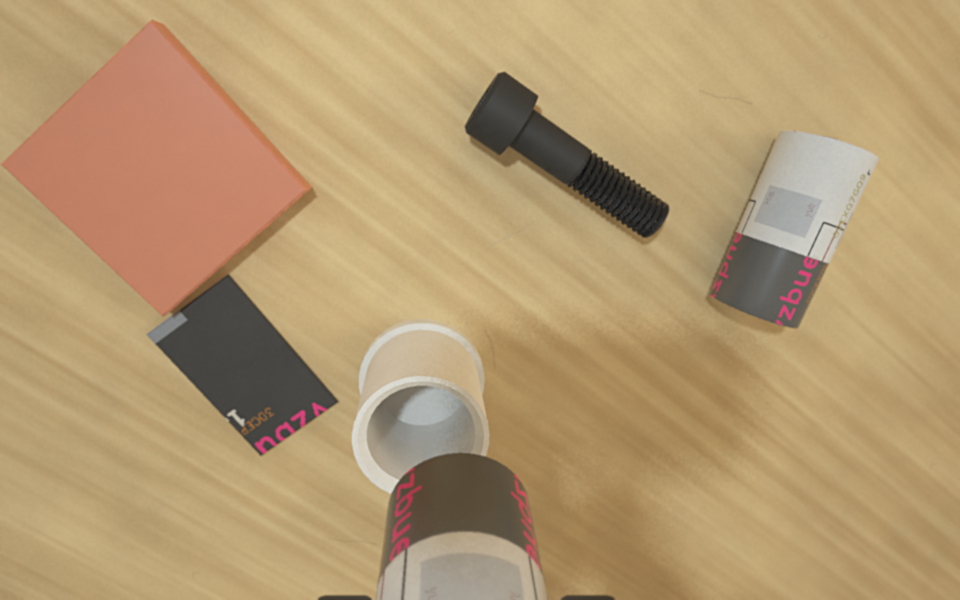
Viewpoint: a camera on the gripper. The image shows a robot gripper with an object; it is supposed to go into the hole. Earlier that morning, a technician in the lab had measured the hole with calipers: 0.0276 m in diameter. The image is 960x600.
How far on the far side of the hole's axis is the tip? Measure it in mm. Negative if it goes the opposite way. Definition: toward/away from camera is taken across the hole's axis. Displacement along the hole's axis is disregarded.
-7.6
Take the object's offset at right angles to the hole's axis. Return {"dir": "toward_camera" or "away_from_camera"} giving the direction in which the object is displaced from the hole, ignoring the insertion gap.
{"dir": "toward_camera"}
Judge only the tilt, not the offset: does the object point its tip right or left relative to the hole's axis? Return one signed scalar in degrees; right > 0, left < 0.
2
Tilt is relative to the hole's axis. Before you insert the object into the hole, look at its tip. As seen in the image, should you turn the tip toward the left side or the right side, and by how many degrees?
The left side, 2 degrees
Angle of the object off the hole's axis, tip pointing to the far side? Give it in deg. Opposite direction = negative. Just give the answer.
-5
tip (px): [458, 511]
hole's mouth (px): [421, 439]
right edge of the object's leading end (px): [529, 508]
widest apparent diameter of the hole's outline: 110 px
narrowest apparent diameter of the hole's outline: 98 px
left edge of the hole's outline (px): [365, 442]
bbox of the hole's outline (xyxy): [366, 389, 475, 487]
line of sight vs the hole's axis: 28°
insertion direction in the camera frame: [-0.08, -0.27, 0.96]
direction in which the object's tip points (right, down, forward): [-0.05, -0.36, 0.93]
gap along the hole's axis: 41.9 mm
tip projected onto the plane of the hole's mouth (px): [450, 410]
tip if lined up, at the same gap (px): [419, 549]
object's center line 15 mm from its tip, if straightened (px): [463, 567]
